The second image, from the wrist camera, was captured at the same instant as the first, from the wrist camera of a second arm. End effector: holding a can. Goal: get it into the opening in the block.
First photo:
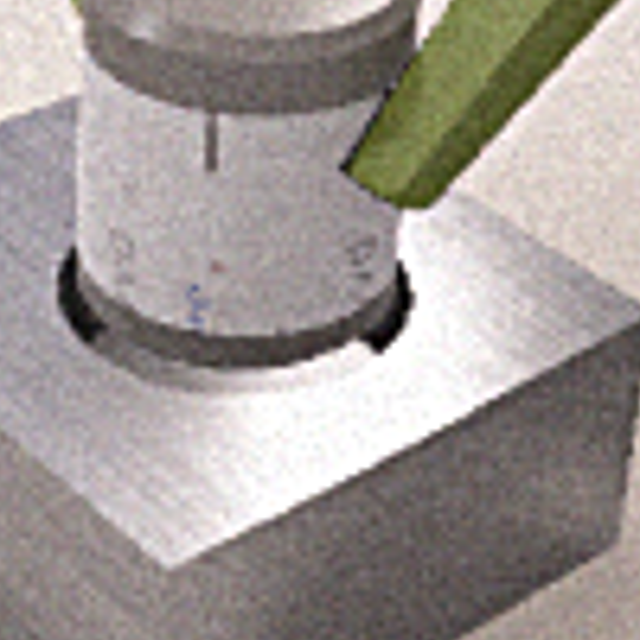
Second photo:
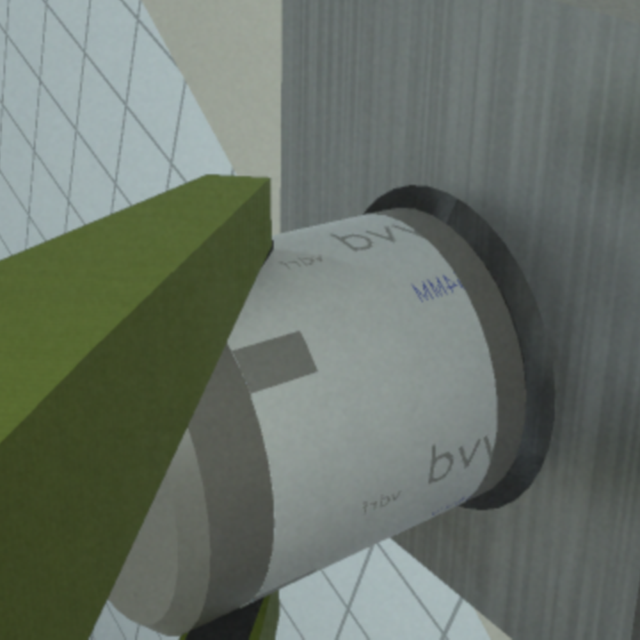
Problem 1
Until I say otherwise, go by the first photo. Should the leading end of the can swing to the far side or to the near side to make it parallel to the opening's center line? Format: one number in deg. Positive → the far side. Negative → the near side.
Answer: 0
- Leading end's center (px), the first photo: x=236, y=285
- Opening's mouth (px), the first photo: x=236, y=287
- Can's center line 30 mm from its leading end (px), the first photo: x=247, y=58
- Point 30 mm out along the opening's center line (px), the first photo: x=247, y=59
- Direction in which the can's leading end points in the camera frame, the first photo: [-0.05, 0.86, 0.50]
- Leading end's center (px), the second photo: x=436, y=349
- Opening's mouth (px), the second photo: x=437, y=349
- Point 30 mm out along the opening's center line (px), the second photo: x=212, y=425
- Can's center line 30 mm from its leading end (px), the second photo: x=211, y=426
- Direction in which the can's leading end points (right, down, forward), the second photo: [0.72, -0.18, 0.67]
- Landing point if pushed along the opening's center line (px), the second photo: x=437, y=349
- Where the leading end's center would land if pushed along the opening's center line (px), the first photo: x=236, y=287
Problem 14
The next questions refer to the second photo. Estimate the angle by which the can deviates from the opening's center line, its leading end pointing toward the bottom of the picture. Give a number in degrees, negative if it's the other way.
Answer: 0
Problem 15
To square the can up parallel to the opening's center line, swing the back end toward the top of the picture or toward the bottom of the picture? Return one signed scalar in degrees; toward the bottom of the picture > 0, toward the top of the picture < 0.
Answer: 0
